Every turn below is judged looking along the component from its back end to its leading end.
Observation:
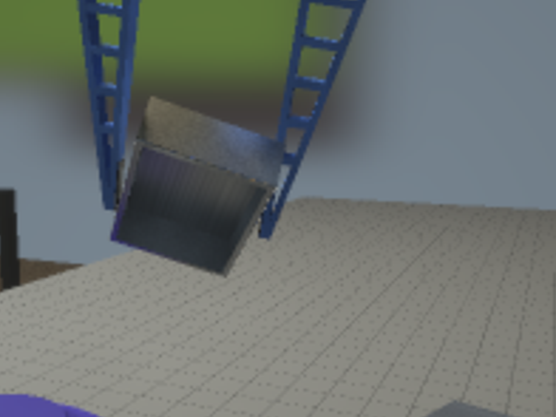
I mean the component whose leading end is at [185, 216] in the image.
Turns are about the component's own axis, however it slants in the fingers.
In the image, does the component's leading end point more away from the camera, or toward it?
Toward

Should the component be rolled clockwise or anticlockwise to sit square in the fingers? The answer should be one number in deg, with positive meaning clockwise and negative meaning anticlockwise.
14
